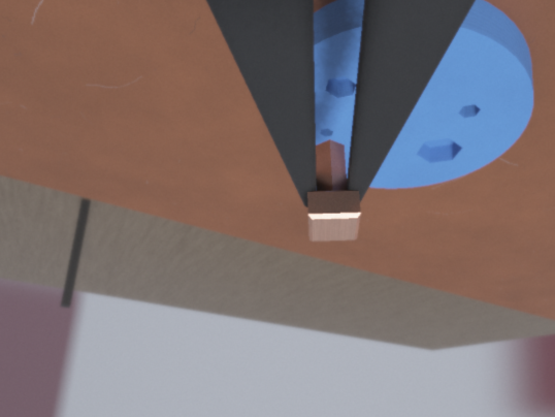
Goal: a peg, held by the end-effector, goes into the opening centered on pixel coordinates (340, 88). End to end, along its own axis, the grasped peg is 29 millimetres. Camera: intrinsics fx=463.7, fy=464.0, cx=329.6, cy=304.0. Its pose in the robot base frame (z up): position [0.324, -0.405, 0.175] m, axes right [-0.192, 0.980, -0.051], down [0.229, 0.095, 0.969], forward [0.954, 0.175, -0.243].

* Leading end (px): (329, 150)
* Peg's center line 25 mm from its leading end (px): (333, 217)
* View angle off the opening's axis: 51 degrees
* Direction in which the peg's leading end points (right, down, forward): [-0.05, -0.93, 0.36]
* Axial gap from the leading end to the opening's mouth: 34.0 mm
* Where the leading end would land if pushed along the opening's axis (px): (334, 62)
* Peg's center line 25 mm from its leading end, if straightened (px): (325, 222)
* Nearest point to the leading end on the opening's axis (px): (336, 171)
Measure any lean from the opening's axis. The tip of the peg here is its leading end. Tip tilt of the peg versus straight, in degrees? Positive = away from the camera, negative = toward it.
+7°
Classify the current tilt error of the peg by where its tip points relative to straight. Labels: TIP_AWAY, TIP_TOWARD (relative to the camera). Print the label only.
TIP_AWAY
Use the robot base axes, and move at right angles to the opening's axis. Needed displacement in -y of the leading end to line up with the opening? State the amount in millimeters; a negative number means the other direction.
-4.7
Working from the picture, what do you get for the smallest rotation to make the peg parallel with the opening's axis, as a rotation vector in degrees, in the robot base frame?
[4, 8, 0]
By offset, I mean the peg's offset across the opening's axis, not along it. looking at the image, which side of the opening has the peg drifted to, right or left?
left
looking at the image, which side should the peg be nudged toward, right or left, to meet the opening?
right
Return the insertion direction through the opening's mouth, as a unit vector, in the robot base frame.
[0.00, 0.00, -1.00]
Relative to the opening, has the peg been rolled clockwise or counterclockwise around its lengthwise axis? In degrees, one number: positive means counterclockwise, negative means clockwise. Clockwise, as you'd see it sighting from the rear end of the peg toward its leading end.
10
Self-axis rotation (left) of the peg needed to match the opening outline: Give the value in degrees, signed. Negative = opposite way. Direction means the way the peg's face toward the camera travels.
-10
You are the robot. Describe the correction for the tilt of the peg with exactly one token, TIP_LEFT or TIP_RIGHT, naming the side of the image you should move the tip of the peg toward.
TIP_RIGHT
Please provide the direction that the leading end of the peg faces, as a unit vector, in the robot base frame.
[0.14, -0.07, -0.99]
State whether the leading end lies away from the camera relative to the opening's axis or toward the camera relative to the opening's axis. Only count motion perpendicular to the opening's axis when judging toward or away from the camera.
Toward
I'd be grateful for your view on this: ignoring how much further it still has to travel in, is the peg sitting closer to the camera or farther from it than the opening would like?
closer
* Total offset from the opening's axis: 12.7 mm
